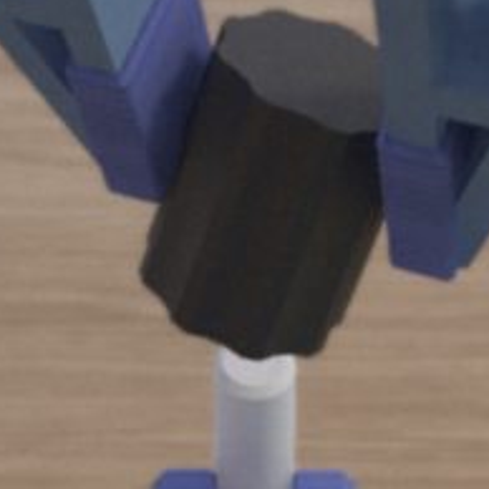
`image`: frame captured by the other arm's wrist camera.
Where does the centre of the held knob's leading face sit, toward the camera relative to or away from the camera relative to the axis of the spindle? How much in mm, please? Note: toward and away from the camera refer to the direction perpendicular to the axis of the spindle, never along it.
toward, 4.1 mm
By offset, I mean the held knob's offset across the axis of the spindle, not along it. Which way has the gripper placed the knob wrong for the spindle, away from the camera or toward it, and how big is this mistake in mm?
Toward the camera, 4.1 mm.
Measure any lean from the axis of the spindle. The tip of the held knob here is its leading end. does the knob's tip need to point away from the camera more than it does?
yes
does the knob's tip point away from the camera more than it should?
no
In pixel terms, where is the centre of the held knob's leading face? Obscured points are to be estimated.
[239, 288]
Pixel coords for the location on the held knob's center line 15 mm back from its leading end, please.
[299, 133]
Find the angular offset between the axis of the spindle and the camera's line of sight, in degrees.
44 degrees
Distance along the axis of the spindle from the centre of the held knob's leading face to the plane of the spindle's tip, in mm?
12.2 mm
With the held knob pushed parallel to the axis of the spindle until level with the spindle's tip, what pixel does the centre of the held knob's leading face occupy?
[240, 398]
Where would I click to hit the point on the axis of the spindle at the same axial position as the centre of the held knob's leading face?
[254, 252]
